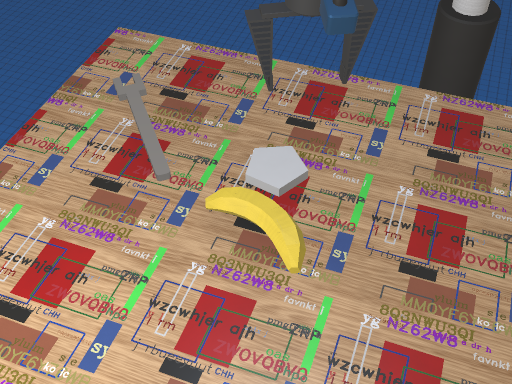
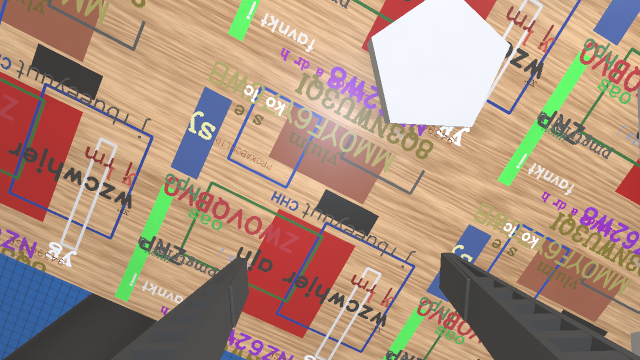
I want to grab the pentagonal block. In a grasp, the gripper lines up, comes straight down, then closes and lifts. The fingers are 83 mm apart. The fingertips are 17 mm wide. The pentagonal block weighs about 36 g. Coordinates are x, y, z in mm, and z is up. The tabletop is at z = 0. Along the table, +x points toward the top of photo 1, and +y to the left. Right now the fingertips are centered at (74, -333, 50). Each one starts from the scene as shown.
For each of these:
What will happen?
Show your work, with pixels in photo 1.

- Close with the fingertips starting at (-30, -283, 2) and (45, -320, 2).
Open fingertips: (264, 175) and (294, 131)
Their height above the table: 2 mm
Way in: a finger hits the pentagonal block at (271, 171).
Answer: A finger hits the pentagonal block on the way in.

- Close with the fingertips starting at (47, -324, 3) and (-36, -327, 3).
Open fingertips: (298, 129) and (305, 178)
Their height above the table: 3 mm
Way in: a finger hits the pentagonal block at (298, 172).
Answer: A finger hits the pentagonal block on the way in.

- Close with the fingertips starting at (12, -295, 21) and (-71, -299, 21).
Open fingertips: (274, 137) and (281, 190)
Their height above the table: 21 mm
Way in: clear.
Between the pads: nothing. They close 8 mm short of it.
Answer: The fingers miss it, and close on air.

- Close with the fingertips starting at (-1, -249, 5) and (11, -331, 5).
Open fingertips: (234, 156) and (305, 148)
Their height above the table: 5 mm
Way in: clear.
The fingers overlap it by 8 mm from their tips.
Width at the pads: 47 mm
Once gripped, the pads press on it about 20° from head-on.
Weight: about 36 g
Center of mass: (275, 168), 27 mm horizontally from the middle of where it's gripped
The pads can hold that.
Answer: It's held firmly, and lifts cleanly.

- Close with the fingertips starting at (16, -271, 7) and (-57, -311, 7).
Open fingertips: (254, 144) and (291, 189)
Their height above the table: 7 mm
Way in: clear.
The fingers overlap it by 6 mm from their tips.
Width at the pads: 67 mm
Once gripped, the pads press on it about 5° from head-on.
Weight: about 36 g
Center of mass: (275, 168), 3 mm horizontally from the middle of where it's gripped
The pads can hold that.
Answer: It's held firmly, and lifts cleanly.

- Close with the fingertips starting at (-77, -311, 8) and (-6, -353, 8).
Open fingertips: (291, 202) and (326, 156)
Their height above the table: 8 mm
Way in: clear.
The fingers overlap it by 4 mm from their tips.
They only catch its edge, so the first finger pushes it aside.
Answer: A finger catches its edge, and pushes it aside.
